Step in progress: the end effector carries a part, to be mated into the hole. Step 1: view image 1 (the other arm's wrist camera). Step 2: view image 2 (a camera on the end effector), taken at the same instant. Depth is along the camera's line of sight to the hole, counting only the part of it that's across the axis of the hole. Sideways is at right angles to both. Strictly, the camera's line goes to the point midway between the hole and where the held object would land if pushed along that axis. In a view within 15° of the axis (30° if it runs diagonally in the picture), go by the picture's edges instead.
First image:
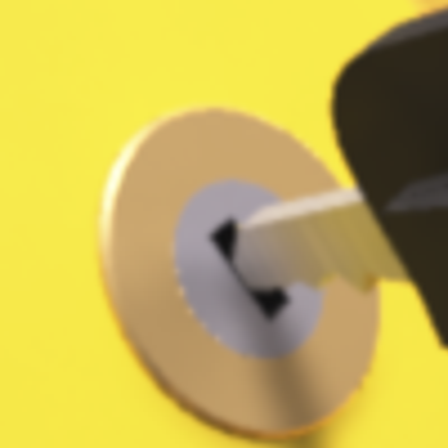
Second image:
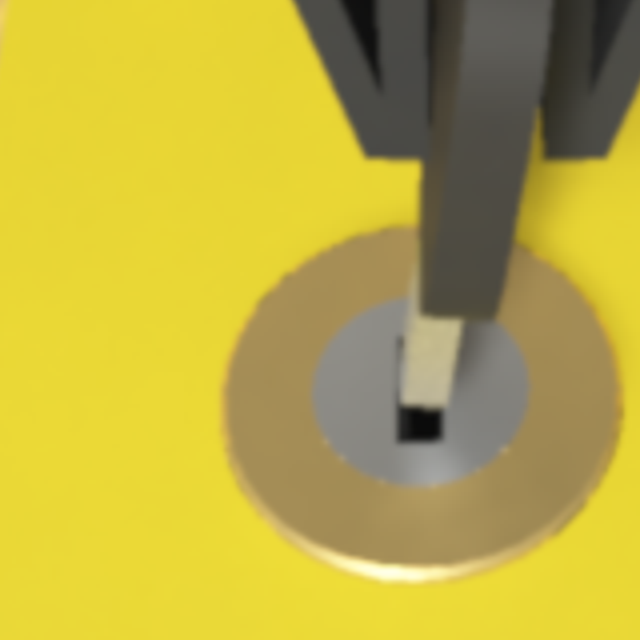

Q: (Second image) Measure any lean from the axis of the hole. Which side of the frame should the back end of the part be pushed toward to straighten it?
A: Left
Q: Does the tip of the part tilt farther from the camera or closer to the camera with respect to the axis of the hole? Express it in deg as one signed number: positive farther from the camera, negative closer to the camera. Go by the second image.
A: -7
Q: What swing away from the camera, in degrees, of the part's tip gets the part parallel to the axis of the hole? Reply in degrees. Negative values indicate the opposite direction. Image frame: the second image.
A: 7
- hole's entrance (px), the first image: (250,269)
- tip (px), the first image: (252,266)
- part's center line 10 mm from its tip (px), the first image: (335,249)
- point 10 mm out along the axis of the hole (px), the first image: (334,226)
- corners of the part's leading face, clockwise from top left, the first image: (233,263), (256,243), (272,269), (248,289)
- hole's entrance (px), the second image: (420,388)
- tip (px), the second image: (420,386)
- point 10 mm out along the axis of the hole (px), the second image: (412,302)
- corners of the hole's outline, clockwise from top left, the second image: (398,335), (445,335), (443,443), (395,443)
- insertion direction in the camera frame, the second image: [0.02, 0.57, 0.82]
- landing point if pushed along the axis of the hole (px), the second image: (421,389)
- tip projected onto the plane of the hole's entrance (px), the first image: (249,268)
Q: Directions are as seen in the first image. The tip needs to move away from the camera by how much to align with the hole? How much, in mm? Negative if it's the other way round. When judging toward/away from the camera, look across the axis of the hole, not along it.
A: 0
